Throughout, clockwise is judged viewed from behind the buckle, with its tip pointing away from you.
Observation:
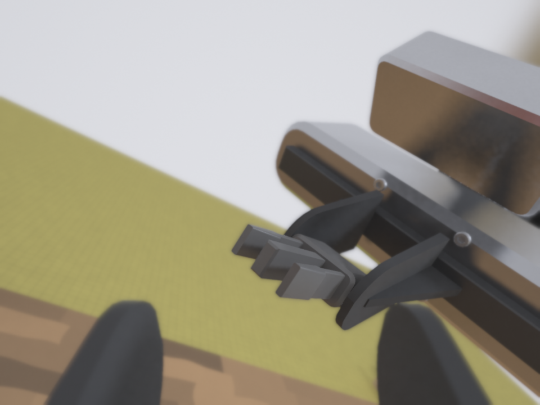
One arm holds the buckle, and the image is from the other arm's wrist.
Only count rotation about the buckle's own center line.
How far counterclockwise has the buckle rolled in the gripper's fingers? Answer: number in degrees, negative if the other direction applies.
-4
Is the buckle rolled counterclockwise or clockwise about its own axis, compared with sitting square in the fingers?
clockwise
